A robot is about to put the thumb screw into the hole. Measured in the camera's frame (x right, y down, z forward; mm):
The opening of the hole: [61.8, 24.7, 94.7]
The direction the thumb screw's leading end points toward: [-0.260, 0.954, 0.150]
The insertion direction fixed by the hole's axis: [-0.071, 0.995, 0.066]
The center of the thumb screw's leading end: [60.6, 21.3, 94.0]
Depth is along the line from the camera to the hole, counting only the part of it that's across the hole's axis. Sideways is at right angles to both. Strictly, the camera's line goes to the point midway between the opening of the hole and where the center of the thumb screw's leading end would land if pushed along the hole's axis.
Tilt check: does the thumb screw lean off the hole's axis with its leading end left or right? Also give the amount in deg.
Left, 12 degrees
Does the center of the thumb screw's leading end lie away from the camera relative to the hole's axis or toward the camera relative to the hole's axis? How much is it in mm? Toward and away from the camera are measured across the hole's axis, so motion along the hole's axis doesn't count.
Toward, 1.2 mm
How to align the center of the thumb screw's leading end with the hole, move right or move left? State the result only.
Right
